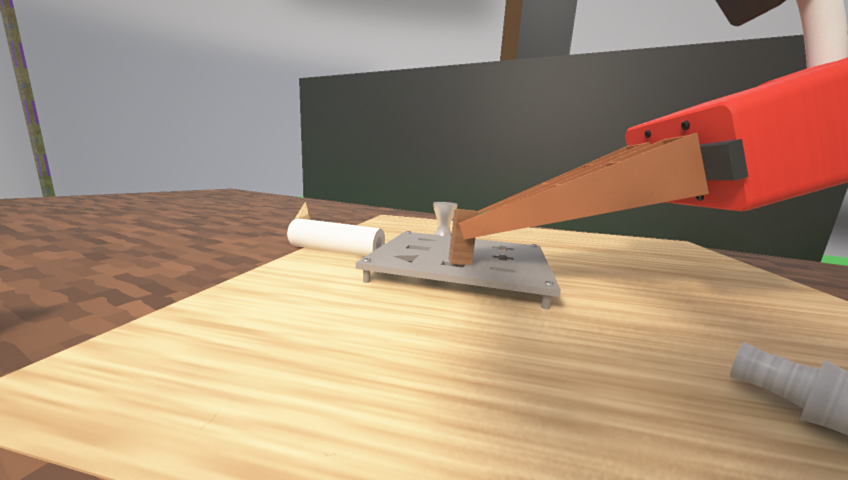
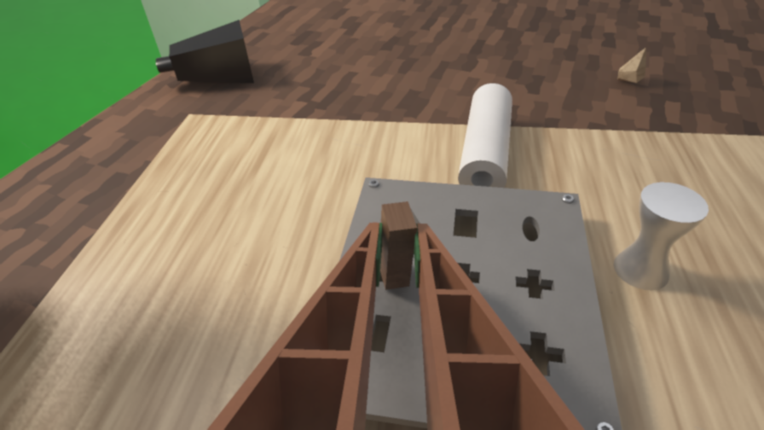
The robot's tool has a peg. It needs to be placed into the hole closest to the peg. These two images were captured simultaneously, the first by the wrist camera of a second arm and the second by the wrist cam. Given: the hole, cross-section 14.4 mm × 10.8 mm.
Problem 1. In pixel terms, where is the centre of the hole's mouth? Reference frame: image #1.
[453, 263]
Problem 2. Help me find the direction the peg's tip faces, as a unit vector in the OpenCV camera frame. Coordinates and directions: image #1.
[-0.10, 0.98, 0.16]
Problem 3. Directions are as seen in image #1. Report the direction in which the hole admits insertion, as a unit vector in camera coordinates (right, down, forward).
[-0.05, 0.97, 0.23]
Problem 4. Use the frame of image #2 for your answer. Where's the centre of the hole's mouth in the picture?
[392, 268]
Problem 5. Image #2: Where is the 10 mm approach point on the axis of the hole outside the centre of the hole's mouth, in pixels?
[392, 252]
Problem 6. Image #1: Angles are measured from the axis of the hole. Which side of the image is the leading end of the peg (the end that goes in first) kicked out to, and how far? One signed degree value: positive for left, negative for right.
2°
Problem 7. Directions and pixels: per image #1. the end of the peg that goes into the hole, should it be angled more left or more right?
right
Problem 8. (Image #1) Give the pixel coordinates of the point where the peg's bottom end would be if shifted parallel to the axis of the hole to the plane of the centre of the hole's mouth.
[459, 263]
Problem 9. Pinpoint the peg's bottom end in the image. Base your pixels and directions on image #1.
[459, 262]
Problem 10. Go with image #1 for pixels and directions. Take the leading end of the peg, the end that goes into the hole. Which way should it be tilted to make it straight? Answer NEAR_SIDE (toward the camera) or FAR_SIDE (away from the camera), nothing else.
FAR_SIDE
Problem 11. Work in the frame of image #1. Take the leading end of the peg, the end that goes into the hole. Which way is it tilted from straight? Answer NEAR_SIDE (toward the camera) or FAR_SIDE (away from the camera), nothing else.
NEAR_SIDE
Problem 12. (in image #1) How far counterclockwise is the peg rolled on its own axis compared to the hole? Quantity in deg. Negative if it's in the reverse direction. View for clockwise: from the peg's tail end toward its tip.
21
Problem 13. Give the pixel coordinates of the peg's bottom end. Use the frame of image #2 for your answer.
[393, 274]
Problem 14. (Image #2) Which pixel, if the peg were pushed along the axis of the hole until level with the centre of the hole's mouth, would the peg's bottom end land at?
[393, 276]
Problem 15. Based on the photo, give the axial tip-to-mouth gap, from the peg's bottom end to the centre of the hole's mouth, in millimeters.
0.9 mm
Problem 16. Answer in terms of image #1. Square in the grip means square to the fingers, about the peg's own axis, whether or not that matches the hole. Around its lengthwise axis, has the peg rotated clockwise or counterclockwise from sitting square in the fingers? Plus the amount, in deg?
counterclockwise, 13°
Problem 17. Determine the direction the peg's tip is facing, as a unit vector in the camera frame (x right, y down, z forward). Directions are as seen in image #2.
[-0.04, 0.70, 0.71]
